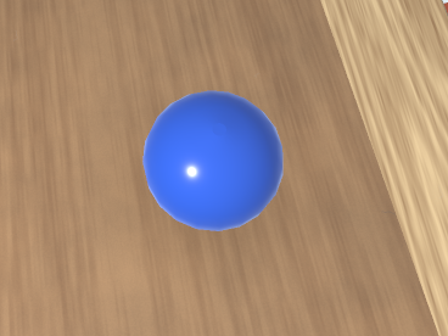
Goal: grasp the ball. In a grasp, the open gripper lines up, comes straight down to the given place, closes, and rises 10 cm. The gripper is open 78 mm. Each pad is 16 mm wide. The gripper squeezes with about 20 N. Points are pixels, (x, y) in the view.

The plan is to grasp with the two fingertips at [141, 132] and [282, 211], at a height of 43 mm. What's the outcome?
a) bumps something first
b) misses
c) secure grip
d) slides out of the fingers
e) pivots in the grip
c
